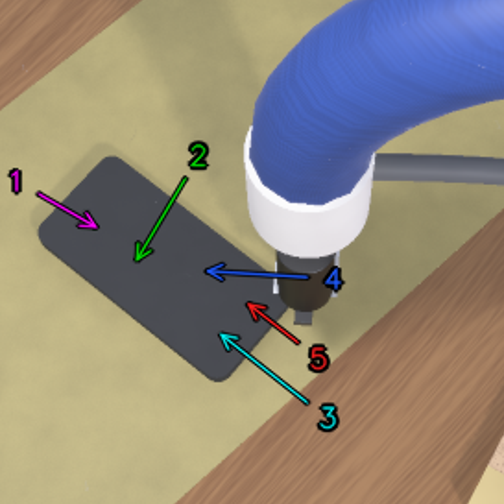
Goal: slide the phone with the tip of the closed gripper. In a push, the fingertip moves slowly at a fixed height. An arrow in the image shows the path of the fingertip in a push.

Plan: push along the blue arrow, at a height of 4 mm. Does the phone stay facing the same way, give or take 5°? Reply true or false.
false
